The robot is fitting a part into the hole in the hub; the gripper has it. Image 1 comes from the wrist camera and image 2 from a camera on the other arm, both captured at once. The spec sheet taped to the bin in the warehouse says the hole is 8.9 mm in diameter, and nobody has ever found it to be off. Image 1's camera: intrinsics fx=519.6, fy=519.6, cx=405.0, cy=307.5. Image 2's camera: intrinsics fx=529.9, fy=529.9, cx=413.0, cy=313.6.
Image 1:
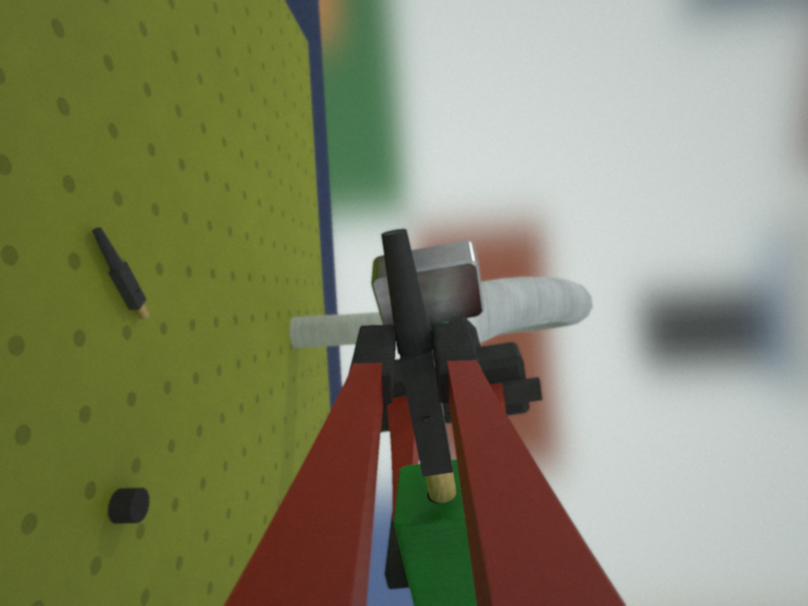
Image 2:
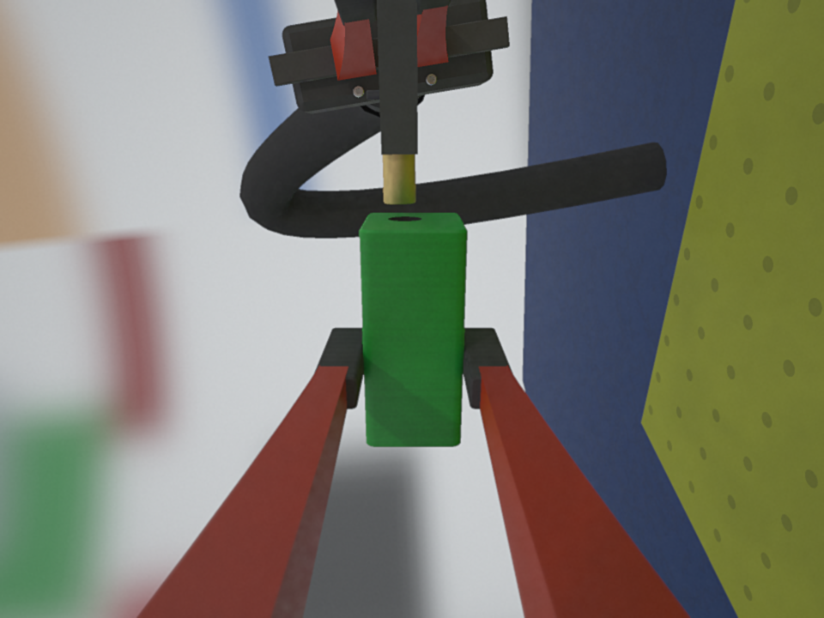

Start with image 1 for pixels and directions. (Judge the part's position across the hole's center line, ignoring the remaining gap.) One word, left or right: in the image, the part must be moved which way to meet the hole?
left

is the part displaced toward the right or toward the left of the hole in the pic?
toward the right

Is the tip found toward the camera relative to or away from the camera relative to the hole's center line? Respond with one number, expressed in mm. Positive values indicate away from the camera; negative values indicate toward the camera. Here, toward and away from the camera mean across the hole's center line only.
-5.0

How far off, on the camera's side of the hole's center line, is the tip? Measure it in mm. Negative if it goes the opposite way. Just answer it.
5.0

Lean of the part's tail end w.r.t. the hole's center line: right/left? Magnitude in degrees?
Right, 1°
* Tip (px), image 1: [442, 494]
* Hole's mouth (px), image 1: [440, 493]
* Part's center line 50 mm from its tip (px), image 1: [415, 348]
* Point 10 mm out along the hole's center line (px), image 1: [435, 468]
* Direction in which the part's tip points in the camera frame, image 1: [0.18, 0.93, 0.31]
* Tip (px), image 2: [399, 202]
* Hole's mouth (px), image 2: [405, 218]
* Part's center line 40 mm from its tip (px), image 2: [396, 34]
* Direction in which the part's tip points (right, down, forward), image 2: [0.01, 0.95, 0.32]
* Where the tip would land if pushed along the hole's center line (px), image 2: [399, 216]
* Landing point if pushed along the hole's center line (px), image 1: [444, 503]

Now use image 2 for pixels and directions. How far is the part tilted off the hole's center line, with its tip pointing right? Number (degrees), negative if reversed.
1

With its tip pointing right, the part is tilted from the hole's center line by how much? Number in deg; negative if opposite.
1
